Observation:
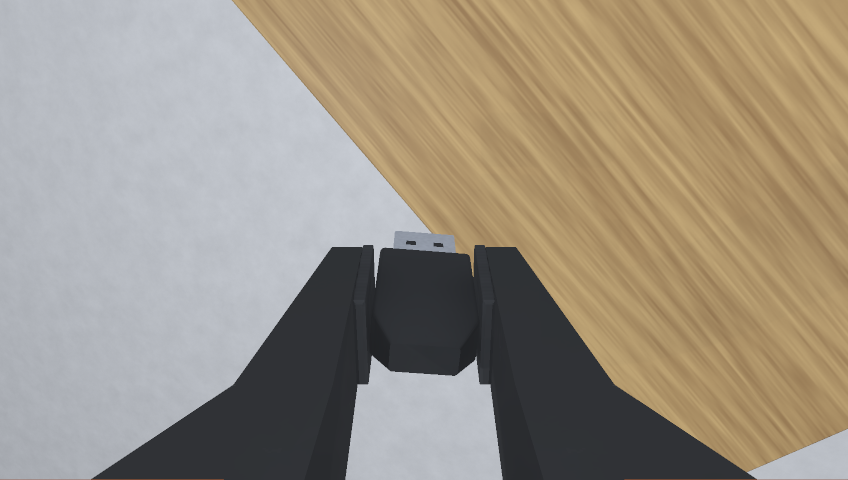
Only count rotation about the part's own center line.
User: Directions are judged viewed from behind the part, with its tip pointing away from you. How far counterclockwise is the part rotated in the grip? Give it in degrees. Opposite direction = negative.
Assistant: -5
